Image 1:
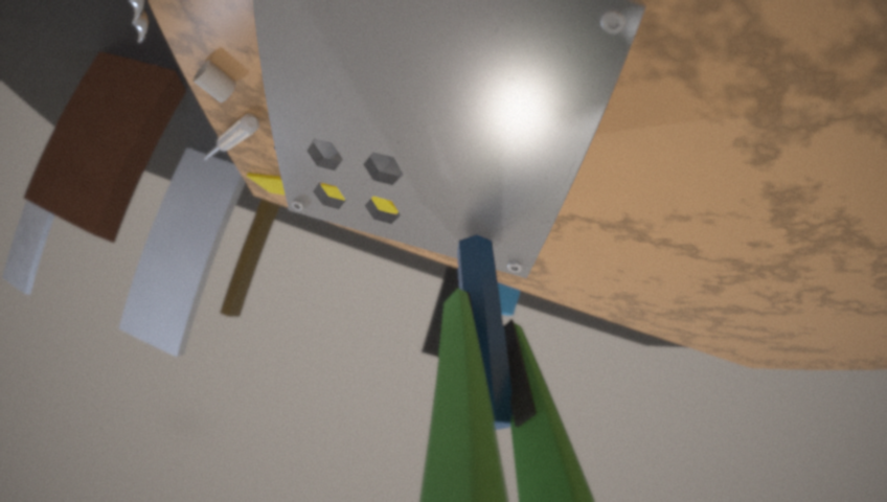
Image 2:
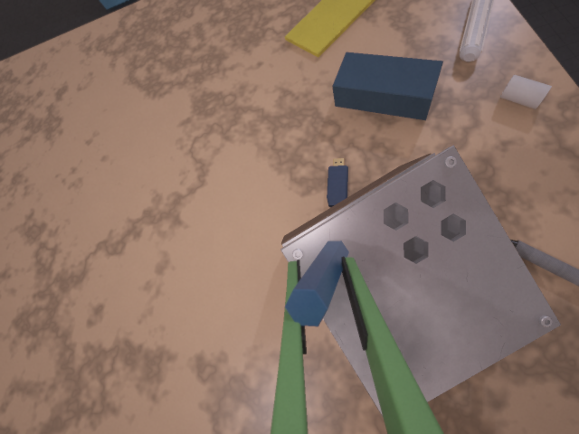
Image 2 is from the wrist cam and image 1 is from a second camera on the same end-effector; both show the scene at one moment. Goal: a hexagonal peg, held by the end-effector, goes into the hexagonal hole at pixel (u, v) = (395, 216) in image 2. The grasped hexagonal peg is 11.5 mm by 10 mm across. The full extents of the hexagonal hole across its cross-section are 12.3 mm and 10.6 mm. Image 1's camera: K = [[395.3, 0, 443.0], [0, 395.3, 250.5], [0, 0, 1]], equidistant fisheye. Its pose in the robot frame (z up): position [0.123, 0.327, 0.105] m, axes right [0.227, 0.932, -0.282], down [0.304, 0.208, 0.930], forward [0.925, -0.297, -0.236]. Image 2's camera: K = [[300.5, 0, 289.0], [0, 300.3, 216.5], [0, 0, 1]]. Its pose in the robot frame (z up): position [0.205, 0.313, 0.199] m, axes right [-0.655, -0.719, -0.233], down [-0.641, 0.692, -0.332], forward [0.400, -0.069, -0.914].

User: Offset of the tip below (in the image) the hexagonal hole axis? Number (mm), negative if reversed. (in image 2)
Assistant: 15.1
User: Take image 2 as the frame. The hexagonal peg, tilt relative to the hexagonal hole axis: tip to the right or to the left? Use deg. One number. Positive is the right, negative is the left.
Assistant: 15.7
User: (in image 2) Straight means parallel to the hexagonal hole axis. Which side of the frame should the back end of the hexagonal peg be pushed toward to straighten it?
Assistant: Right
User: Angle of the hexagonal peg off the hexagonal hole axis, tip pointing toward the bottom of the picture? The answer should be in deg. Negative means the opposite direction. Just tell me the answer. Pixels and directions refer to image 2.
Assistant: -7.6
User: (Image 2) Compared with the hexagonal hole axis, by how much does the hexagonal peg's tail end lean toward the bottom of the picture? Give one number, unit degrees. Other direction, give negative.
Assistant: 7.6
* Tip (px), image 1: (474, 245)
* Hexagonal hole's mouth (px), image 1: (382, 210)
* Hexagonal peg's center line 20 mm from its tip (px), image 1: (480, 304)
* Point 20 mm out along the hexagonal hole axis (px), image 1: (357, 258)
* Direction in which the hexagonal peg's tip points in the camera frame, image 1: [-0.04, -0.81, 0.59]
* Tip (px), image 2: (335, 252)
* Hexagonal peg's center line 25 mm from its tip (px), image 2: (325, 271)
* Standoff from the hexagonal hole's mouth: 3.0 mm
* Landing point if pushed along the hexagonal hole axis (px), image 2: (334, 251)
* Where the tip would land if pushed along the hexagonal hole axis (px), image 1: (476, 238)
